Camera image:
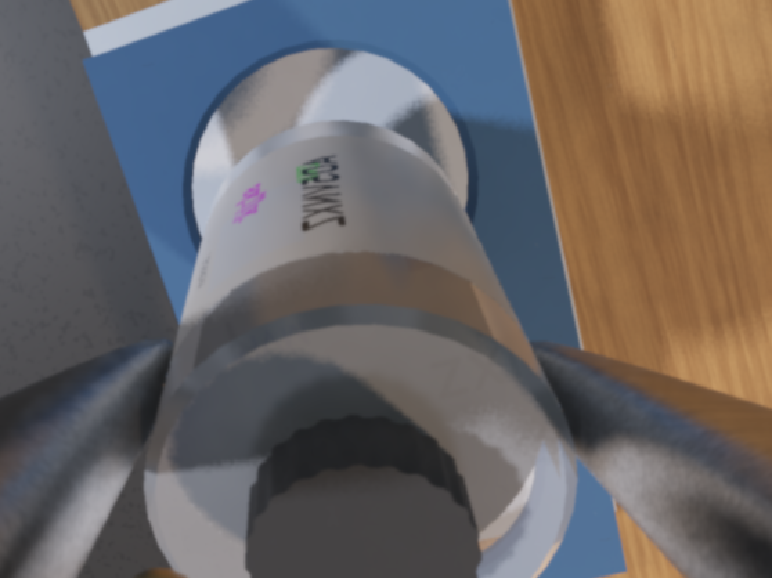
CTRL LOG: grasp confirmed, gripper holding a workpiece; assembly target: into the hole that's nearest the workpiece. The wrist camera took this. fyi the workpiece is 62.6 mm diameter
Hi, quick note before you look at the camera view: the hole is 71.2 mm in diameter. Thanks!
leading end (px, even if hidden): (332, 247)
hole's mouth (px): (327, 195)
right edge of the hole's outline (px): (469, 198)
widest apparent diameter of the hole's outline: 282 px
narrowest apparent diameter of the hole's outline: 275 px
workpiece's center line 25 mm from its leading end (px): (336, 288)
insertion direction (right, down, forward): [0.10, -0.38, 0.92]
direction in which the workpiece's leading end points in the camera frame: [0.07, -0.48, 0.87]
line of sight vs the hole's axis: 11 degrees
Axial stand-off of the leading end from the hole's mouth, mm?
Hard to tell when looking along the axis: roughly 11 to 36 mm. A look from the side would help.
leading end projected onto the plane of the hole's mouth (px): (332, 232)
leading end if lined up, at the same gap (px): (327, 208)
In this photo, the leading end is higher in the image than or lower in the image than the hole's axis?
lower
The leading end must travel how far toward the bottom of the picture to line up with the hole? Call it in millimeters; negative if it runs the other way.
-9.5
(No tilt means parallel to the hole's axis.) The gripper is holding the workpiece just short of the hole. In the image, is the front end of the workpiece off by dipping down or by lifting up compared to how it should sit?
up
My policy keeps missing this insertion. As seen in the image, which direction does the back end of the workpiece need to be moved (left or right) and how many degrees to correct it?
Left, 2 degrees
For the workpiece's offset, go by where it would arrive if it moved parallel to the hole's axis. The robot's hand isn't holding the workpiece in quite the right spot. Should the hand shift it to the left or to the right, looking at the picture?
It should shift it to the left.
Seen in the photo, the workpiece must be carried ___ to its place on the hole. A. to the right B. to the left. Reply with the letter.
B
